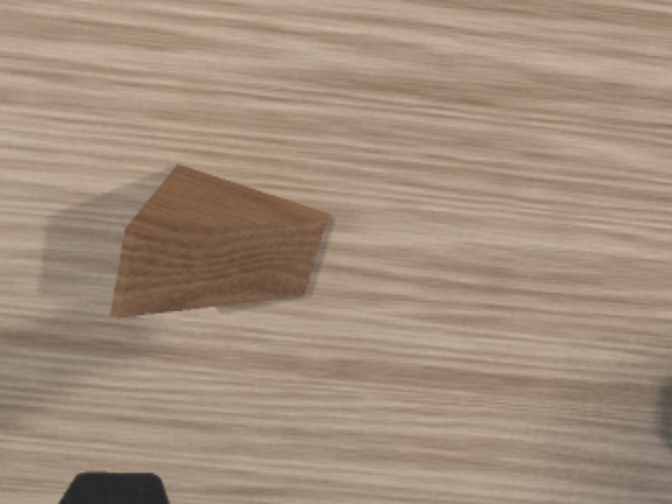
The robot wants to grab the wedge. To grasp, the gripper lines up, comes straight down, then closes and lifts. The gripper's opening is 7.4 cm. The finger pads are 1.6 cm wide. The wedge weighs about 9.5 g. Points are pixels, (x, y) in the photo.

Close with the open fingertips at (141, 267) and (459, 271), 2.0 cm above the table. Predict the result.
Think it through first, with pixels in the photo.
Way in: a finger hits the wedge at (120, 316).
Answer: A finger hits the wedge on the way in.
